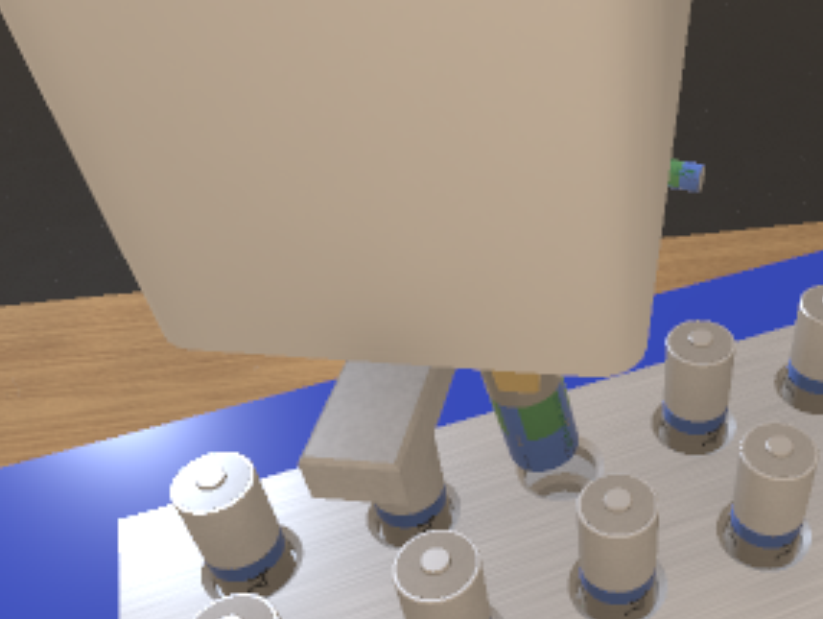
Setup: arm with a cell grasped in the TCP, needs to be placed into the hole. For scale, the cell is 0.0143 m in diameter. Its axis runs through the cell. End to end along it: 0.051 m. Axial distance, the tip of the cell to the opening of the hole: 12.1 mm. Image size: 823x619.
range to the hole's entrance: 19.3 cm
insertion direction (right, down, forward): [-0.01, 0.72, 0.69]
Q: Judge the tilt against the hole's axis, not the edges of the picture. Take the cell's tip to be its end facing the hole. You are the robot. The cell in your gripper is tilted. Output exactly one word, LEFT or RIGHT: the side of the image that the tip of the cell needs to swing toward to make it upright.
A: LEFT
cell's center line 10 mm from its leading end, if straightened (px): (541, 410)
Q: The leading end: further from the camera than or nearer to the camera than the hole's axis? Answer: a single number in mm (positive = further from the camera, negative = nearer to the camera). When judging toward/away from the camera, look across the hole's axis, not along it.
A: -4
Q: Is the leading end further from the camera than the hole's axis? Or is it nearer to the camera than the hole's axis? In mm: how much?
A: 4 mm nearer
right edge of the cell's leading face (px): (579, 438)
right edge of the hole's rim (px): (597, 462)
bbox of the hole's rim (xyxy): [523, 438, 597, 495]
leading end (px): (544, 444)
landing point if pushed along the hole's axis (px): (547, 482)
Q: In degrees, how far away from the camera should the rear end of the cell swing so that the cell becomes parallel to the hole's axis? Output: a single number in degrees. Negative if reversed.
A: 2
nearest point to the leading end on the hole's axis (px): (558, 427)
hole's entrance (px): (560, 465)
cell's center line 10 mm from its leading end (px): (534, 412)
